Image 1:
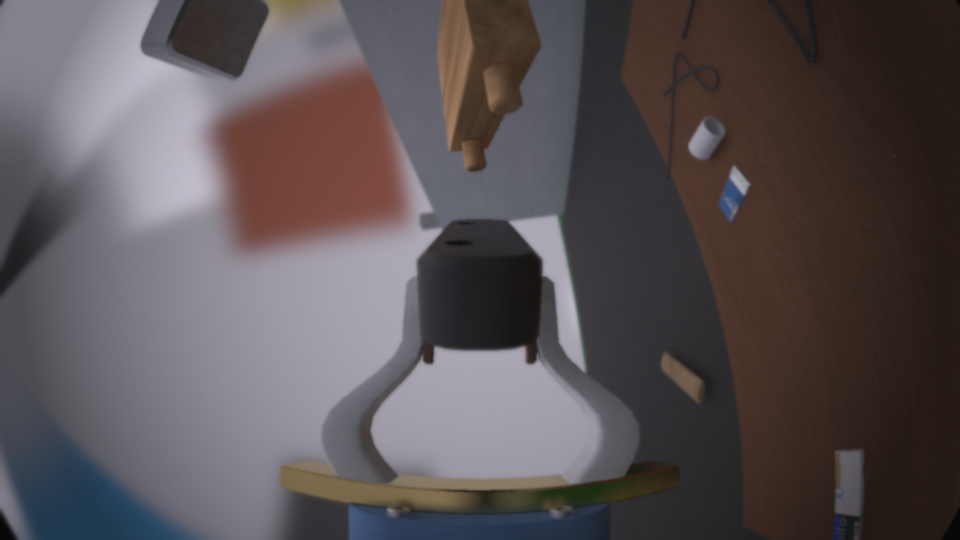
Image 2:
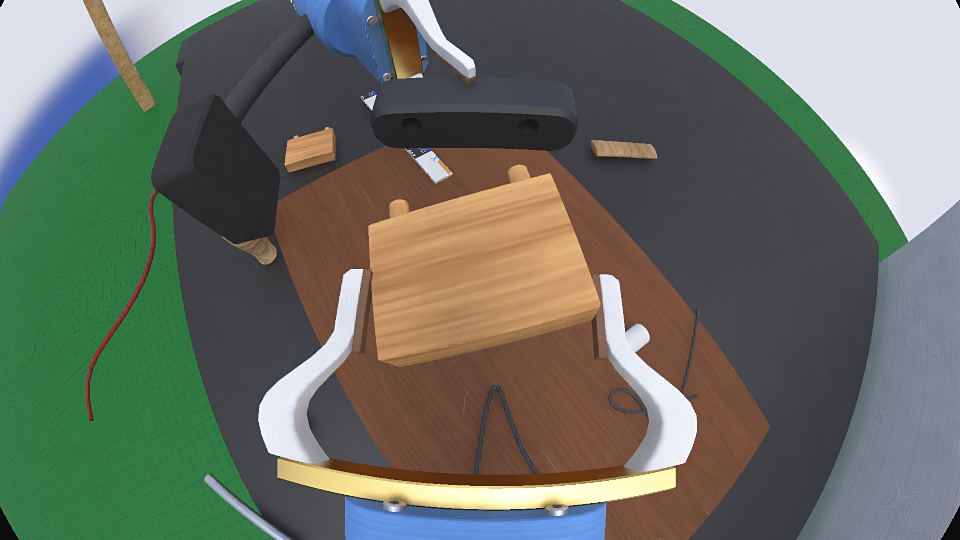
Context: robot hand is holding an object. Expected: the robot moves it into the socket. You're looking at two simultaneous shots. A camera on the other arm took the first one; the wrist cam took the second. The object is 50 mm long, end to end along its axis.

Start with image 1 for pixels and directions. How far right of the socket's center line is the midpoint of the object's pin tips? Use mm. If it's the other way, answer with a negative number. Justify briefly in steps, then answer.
Leading end at [488, 145], socket at [466, 230]
Gap along the axis ≈ 21.7 mm
Pushed straight in, it lands at [487, 232]
Its miss has a component of 21.9 px right
Scale that way ≈ 3.94 px/mm
Offset = 21.9 / 3.94 = 5.6 mm
So: 5.6
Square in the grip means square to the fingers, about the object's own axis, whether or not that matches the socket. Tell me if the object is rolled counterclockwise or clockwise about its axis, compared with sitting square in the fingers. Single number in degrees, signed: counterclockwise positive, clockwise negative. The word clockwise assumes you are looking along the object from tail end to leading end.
11
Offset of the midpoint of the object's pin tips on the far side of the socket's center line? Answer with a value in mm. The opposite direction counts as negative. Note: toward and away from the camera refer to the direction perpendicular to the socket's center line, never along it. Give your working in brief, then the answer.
Image 1: leading end at [488, 145], socket at [466, 230]
Image 2: leading end at [456, 186], socket at [469, 124]
Let g be the gap along the axis, d the offset away from image 1's camera, and s the offset to the right in image 1
s ≈ 5.6 mm
In image 1 it looks 21.1 mm out along the axis: 0.99 g + 0.12 d = 21.1
In image 2 it looks -3.1 mm across the axis (right is positive): 1.0 d + 0.07 s = -3.1
Solving: g = 21.7 mm, d = -3.5 mm
So: -3.5
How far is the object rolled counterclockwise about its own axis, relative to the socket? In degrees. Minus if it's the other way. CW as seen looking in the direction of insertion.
10
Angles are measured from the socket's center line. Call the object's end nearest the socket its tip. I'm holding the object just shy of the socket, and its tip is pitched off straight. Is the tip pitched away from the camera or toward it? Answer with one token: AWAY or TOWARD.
TOWARD
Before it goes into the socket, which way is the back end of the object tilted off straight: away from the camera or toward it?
The back end is tilted 13° away from the camera.
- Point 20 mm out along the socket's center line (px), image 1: [465, 153]
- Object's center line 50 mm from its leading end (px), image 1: [463, 1]
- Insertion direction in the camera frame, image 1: [0.00, 0.98, 0.20]
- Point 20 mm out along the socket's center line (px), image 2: [467, 172]
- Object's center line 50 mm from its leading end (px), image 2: [490, 341]
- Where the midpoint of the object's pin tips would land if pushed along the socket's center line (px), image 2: [460, 134]
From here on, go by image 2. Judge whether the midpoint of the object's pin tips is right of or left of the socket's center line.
Left
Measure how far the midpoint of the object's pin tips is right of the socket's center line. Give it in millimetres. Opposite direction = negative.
-3.0
